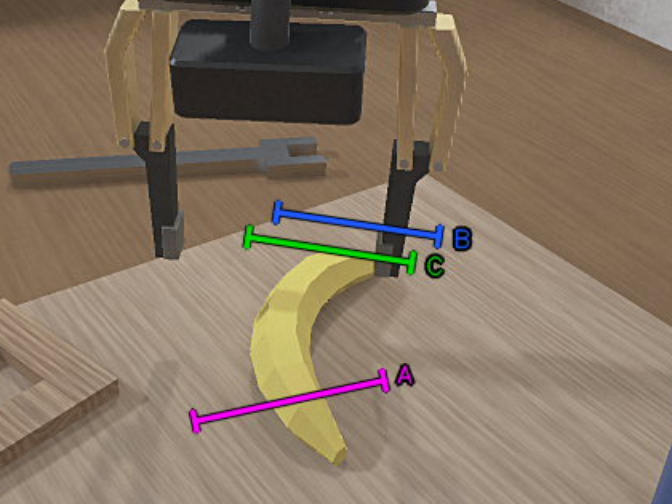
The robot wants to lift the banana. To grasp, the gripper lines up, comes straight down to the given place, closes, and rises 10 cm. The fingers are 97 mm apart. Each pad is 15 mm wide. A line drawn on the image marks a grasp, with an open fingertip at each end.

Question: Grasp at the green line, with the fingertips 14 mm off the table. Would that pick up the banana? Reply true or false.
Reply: false
